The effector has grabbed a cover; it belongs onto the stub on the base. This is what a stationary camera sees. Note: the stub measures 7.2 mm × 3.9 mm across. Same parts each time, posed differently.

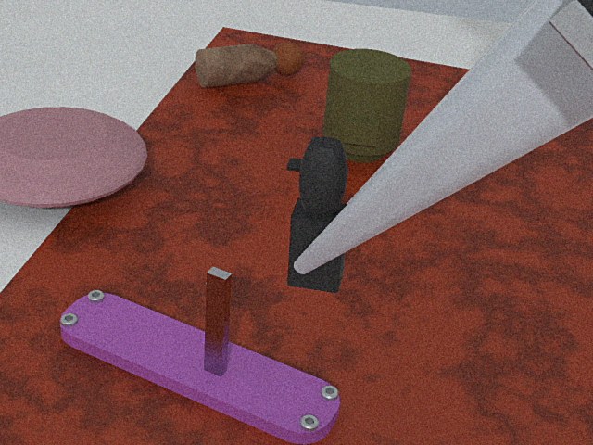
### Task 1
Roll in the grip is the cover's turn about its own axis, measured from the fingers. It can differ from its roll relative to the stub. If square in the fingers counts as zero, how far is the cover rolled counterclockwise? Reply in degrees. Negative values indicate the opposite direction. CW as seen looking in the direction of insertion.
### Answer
+16

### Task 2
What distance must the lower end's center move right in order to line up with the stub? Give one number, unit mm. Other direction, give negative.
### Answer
-30.8

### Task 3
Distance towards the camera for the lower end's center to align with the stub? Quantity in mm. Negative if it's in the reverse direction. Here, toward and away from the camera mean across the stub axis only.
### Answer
-13.9

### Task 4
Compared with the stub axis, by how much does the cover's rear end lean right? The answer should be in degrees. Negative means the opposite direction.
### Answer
-2

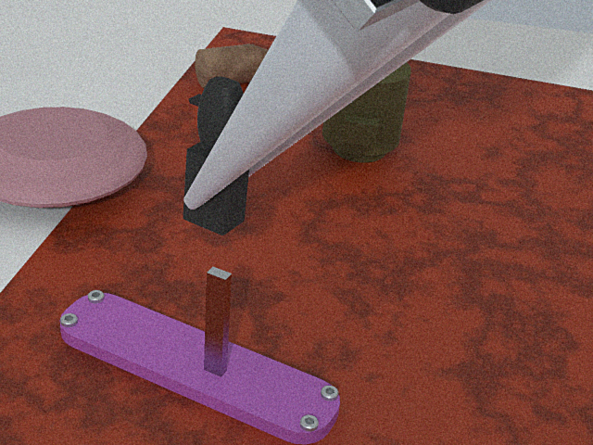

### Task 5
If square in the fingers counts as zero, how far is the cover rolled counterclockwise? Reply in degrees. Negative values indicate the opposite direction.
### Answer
+6

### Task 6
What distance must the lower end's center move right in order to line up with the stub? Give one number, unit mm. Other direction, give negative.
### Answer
+2.4

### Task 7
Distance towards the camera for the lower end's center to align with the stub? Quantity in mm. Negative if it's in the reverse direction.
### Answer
+1.3

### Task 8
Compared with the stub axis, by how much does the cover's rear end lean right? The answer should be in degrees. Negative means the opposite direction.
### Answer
+2

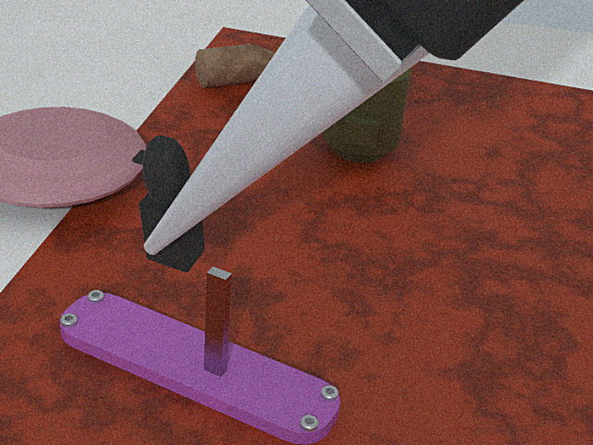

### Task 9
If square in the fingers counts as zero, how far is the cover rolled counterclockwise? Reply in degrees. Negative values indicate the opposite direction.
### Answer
0

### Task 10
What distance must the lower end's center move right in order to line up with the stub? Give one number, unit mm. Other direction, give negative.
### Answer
+14.3

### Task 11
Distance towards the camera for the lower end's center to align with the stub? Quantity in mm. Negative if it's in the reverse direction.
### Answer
+8.4

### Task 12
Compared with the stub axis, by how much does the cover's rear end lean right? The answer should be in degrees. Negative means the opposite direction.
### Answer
-5

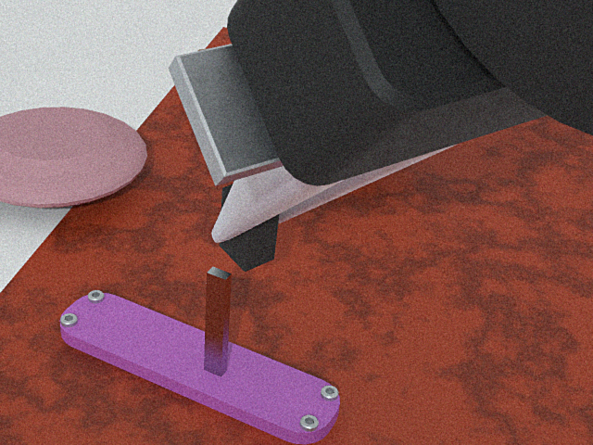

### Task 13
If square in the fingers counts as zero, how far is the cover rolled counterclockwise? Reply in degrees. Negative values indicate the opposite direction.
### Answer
+5

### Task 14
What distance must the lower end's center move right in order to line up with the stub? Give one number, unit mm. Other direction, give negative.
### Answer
-8.7

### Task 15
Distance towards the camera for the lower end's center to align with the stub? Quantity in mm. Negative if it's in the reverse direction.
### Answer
+9.1

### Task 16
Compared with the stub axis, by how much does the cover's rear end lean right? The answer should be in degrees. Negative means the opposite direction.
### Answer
+1

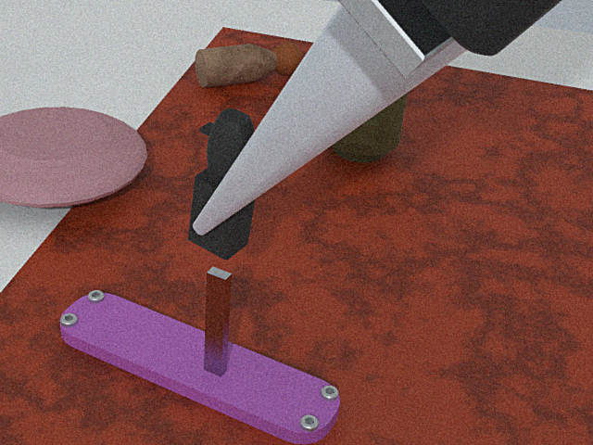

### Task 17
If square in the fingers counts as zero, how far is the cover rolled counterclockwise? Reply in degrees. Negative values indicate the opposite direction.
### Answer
0

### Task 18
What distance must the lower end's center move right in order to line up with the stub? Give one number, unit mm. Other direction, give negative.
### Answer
+0.8

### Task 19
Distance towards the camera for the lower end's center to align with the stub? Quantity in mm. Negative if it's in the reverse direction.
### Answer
+1.4

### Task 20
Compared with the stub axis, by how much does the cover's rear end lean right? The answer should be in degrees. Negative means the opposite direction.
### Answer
+5

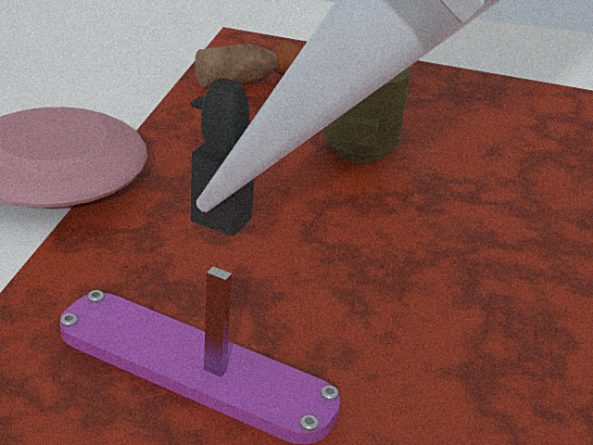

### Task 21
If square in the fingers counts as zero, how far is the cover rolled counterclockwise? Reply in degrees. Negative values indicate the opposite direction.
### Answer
0

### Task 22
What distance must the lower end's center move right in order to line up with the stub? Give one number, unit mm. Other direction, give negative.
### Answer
0.0

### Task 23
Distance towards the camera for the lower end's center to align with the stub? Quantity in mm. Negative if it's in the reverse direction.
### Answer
0.0

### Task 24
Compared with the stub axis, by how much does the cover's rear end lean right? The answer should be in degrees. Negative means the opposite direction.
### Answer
0

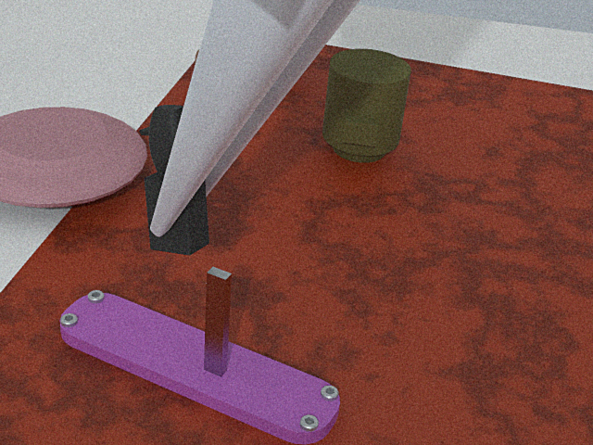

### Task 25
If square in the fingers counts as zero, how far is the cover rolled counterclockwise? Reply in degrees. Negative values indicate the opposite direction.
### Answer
+1

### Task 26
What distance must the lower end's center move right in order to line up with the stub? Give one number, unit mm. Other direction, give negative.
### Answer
+13.0

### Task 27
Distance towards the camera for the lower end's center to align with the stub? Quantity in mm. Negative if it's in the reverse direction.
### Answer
+7.8

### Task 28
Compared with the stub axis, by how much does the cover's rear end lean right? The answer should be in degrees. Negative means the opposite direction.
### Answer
-5

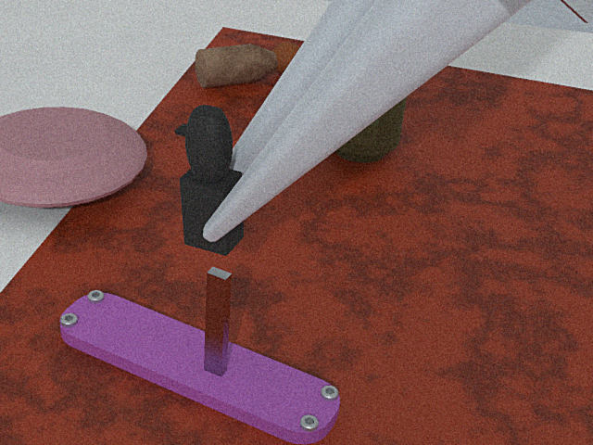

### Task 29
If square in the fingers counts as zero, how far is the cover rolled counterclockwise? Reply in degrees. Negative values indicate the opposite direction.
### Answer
-27

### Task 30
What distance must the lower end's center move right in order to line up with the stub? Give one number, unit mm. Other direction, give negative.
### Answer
+2.0

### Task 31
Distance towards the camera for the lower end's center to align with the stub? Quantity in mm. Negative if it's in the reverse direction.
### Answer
+3.7

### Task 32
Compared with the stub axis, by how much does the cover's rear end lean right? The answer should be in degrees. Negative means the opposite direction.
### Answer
-4
